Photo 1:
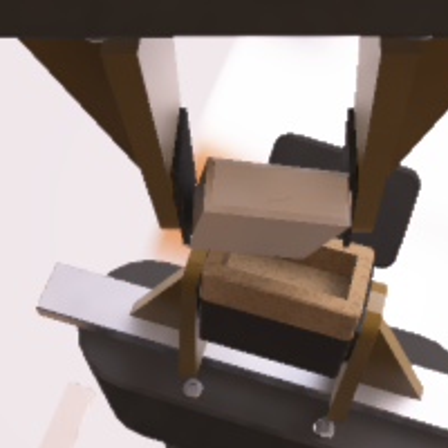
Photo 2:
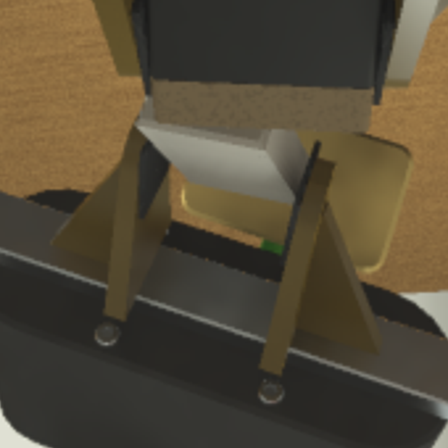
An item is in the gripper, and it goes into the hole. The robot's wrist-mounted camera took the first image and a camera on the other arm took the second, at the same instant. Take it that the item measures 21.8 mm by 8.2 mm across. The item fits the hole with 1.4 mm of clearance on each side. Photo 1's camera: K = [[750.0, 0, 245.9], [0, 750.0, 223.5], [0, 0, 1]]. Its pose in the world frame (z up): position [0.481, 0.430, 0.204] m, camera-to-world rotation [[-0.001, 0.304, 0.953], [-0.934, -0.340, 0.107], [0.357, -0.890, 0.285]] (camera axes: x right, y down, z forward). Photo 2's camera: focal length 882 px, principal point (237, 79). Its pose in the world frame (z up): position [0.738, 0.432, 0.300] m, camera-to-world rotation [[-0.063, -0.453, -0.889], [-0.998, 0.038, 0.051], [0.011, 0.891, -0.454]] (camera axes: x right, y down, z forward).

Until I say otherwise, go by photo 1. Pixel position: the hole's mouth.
(290, 259)

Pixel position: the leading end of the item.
(245, 232)

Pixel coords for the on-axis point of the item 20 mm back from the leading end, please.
(265, 208)

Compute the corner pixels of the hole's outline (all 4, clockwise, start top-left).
(236, 222), (358, 255), (347, 300), (220, 264)

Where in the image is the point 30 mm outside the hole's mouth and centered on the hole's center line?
(314, 148)

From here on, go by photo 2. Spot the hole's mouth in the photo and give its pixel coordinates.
(263, 90)

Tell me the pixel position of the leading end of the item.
(204, 110)

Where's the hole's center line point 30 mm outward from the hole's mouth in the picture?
(261, 221)

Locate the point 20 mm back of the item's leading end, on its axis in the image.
(236, 153)

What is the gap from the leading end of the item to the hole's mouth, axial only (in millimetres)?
5.5

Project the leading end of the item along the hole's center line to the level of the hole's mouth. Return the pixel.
(203, 84)

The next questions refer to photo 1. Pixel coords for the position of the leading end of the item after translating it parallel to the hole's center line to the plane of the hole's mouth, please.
(243, 250)

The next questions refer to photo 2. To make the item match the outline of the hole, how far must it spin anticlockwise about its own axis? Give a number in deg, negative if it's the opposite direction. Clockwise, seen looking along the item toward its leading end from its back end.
-15.4

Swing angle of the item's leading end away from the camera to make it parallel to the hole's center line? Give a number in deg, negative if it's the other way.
24.2

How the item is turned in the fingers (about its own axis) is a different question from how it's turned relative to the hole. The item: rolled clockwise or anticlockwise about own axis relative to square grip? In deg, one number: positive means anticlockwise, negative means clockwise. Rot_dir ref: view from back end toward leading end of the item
-2.7

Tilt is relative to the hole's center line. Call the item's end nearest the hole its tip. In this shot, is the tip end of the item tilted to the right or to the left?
It's tilted to the left.

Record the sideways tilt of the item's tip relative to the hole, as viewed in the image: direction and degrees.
Left, 14.2°

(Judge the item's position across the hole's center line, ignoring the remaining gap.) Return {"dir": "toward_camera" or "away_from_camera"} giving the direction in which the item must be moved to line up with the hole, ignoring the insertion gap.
{"dir": "toward_camera"}

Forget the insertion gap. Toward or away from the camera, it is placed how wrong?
Too far away from the camera

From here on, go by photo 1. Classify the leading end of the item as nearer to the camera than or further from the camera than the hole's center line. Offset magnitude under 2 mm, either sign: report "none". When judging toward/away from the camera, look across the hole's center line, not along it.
none

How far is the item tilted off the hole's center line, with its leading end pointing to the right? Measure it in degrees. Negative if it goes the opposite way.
-9.0

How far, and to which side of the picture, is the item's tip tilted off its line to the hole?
9.0° to the left
